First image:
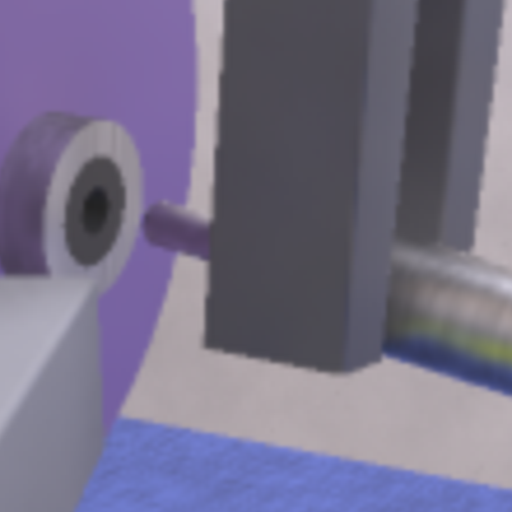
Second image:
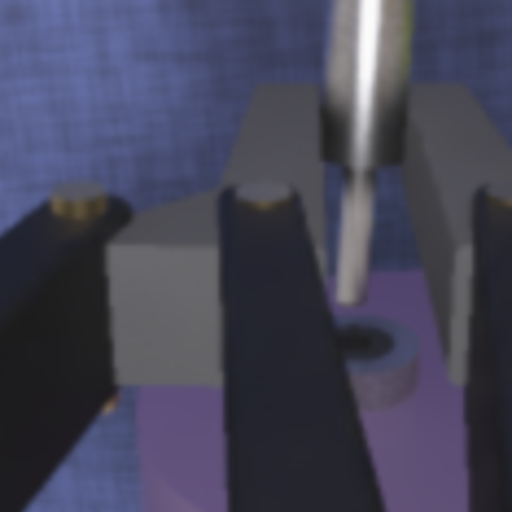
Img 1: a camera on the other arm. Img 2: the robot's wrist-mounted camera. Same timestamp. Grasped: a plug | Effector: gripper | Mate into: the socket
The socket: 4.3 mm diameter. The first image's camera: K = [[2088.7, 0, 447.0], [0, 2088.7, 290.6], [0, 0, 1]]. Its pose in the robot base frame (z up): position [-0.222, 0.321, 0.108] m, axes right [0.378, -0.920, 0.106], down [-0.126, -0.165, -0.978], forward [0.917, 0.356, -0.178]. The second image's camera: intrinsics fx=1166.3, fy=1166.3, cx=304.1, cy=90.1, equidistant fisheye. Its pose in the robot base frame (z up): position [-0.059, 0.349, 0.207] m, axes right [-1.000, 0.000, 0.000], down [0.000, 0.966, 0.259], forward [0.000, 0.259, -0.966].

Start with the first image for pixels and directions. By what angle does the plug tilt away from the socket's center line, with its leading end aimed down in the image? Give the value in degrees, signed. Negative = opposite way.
-6

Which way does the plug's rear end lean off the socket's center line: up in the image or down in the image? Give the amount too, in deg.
down, 6 deg
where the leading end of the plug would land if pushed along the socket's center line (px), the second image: (350, 342)
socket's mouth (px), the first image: (95, 211)
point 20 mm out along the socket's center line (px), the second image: (357, 190)

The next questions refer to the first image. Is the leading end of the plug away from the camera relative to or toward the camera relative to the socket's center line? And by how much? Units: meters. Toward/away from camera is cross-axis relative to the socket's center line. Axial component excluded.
away, 0.001 m
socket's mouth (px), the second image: (354, 343)
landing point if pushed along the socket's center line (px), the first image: (98, 211)
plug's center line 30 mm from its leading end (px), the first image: (456, 314)
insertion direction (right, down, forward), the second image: [0.00, 0.97, 0.26]
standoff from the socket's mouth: 0.005 m
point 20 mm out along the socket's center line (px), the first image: (298, 246)
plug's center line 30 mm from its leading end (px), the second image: (367, 57)
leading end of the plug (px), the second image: (351, 303)

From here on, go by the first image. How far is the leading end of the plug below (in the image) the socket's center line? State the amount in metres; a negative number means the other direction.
0.000
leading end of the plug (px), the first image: (151, 220)

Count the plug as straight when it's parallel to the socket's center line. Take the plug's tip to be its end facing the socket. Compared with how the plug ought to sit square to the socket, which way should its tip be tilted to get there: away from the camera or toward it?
Toward it

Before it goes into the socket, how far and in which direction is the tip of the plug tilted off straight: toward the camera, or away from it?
2° away from the camera
